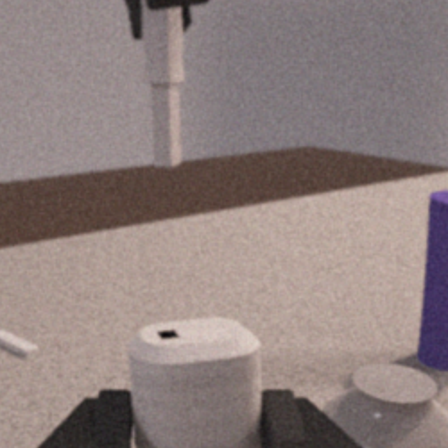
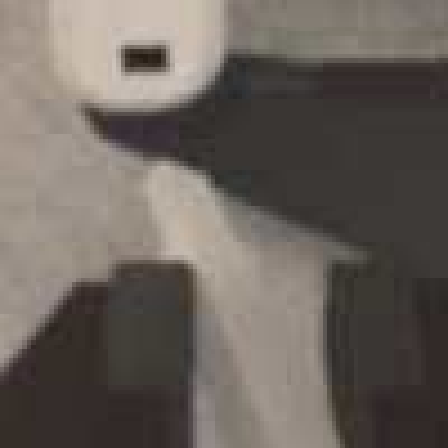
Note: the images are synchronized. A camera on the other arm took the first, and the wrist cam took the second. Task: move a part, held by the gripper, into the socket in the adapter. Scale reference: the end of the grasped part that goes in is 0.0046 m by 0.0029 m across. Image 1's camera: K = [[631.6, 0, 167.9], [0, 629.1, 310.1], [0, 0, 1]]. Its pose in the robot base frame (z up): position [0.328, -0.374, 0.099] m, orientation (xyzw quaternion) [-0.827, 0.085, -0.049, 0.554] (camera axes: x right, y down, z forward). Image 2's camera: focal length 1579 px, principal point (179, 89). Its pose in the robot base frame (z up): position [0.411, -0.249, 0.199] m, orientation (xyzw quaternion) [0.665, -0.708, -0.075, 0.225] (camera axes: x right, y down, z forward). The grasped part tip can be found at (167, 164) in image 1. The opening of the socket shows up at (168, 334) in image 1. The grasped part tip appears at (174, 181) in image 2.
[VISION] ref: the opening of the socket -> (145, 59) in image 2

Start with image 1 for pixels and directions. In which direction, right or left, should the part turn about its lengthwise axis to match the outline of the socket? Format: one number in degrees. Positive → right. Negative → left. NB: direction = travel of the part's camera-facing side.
+31
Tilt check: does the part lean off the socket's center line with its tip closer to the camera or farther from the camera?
farther
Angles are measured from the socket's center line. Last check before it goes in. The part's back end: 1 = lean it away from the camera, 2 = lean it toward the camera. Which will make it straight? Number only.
1
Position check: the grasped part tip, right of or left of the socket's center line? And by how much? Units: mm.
1.4 mm right
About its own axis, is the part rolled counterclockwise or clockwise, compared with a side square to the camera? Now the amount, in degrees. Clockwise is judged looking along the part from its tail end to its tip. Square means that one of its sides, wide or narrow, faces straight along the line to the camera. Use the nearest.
Unclear from this view: somewhere between 26 deg clockwise and 4 deg counterclockwise. I'd look again from closer, or from another side.
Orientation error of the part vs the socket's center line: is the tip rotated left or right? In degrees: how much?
1 deg left
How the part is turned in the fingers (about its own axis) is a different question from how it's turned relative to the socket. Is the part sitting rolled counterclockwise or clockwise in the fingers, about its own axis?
clockwise
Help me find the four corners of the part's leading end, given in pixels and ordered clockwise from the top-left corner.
(154, 166), (164, 162), (181, 162), (171, 167)
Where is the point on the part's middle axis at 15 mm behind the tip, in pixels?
(164, 64)
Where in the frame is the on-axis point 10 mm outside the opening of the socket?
(165, 278)
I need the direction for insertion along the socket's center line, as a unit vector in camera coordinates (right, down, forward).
[0.05, 0.96, 0.27]
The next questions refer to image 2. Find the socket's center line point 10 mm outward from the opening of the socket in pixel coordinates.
(153, 101)
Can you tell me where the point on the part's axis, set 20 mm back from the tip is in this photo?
(227, 309)
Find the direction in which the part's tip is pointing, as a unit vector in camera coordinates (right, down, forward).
[-0.20, -0.43, 0.88]
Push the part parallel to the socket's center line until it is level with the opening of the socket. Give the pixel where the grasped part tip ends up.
(147, 46)
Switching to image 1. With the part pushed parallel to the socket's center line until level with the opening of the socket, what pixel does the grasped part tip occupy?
(176, 334)
